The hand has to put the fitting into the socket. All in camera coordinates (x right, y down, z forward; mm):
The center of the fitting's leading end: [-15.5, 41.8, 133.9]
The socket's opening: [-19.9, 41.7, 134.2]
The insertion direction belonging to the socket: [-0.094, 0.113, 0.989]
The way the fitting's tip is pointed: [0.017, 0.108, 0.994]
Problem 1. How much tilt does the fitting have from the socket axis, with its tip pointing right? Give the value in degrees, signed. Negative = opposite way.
6
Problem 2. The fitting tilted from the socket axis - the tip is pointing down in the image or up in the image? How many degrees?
0°
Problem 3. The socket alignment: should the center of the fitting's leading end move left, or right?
left
